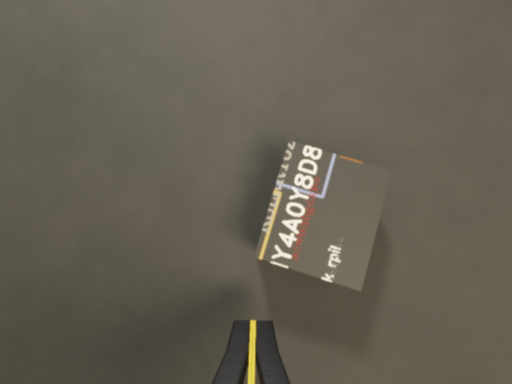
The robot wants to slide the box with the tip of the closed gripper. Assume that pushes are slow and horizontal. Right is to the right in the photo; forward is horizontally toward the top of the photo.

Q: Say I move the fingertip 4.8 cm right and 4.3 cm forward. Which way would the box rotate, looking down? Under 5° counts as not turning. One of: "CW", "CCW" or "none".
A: CCW

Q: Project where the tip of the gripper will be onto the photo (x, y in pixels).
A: [341, 242]
